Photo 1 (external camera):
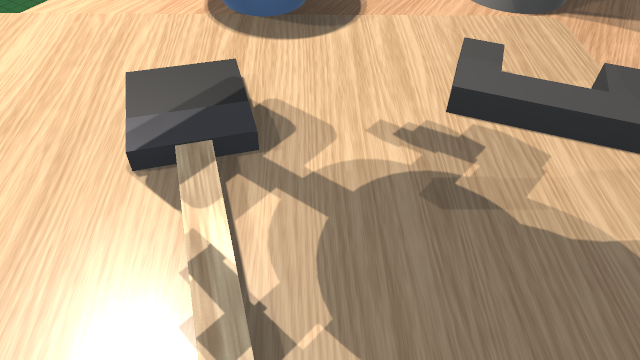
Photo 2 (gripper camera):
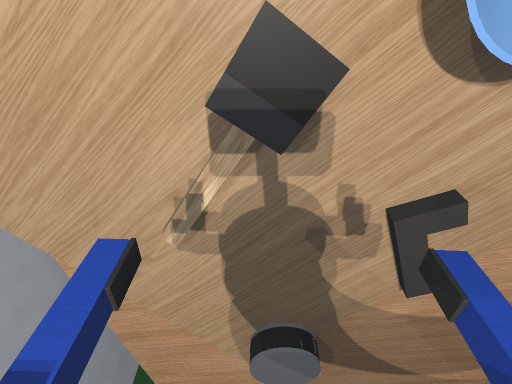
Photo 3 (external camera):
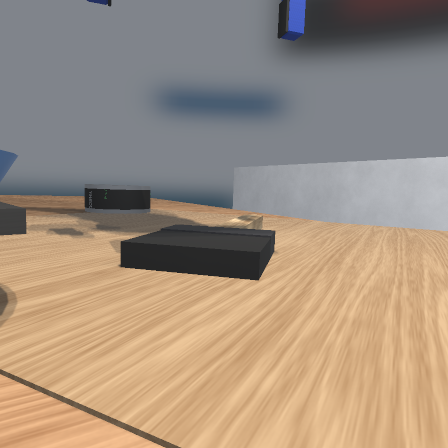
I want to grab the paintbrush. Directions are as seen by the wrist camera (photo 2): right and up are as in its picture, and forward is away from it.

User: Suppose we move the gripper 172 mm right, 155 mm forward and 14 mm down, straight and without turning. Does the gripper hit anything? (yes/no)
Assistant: yes

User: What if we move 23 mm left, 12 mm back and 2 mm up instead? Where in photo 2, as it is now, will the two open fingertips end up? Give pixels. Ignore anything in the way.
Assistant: [47, 250] and [368, 261]

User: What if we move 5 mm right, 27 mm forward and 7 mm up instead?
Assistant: [176, 221] and [399, 228]

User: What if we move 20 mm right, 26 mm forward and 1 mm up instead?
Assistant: [209, 235] and [434, 243]

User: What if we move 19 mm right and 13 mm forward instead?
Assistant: [201, 242] and [452, 250]

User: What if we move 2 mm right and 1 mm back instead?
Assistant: [144, 249] and [430, 259]

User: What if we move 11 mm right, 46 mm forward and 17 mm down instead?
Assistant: [197, 264] and [391, 271]
